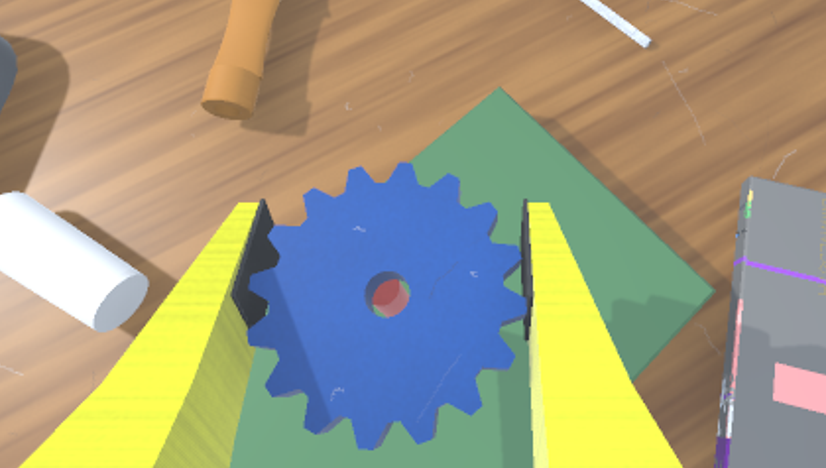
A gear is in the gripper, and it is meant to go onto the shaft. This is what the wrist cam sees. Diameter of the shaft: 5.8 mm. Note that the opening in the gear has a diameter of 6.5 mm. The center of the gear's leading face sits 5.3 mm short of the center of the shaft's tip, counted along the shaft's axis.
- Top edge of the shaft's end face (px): (382, 269)
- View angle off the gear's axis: 11°
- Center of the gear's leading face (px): (393, 301)
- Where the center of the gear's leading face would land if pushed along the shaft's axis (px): (398, 306)
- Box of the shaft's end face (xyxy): [364, 270, 399, 305]
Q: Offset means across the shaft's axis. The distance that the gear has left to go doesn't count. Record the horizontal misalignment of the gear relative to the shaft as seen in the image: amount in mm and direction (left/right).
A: 2.8 mm right
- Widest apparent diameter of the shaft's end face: 37 px
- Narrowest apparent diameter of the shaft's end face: 34 px
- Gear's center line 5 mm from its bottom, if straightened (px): (389, 295)
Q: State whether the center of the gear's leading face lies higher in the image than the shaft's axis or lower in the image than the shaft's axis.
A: Lower
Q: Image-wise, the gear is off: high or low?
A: Low
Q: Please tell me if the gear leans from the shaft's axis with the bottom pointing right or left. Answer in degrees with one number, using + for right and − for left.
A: 0
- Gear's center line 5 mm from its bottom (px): (389, 296)
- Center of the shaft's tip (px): (381, 287)
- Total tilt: 1°
